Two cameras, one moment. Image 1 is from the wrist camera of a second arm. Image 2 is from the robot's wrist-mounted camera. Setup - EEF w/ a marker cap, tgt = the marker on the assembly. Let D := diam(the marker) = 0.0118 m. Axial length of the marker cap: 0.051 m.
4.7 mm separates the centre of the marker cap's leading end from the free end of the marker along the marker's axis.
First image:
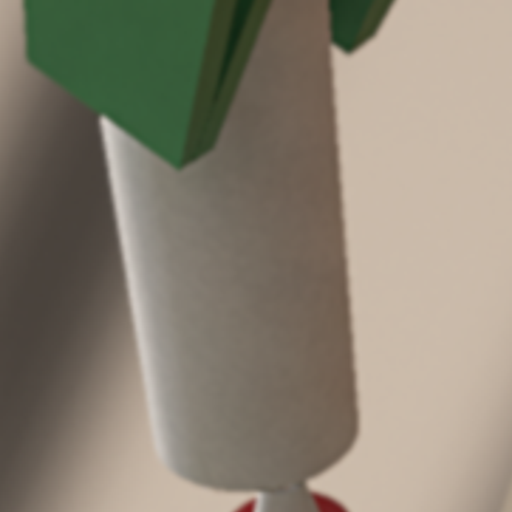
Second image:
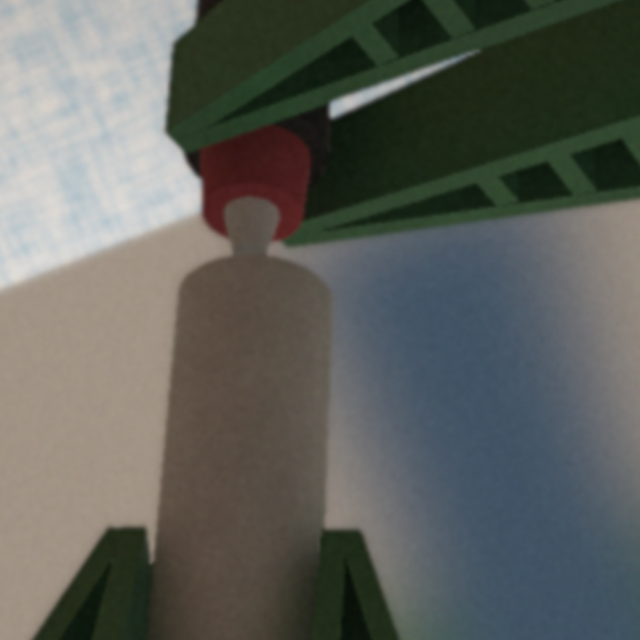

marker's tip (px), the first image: (282, 480)
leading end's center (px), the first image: (257, 433)
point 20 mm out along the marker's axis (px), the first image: (258, 259)
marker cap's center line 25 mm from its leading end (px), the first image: (222, 137)
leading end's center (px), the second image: (255, 297)
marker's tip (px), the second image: (249, 253)
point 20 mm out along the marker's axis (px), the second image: (237, 421)
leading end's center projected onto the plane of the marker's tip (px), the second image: (258, 260)
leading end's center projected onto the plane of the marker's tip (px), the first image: (263, 481)

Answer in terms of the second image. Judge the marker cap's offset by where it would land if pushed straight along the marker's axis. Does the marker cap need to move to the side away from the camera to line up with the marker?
No
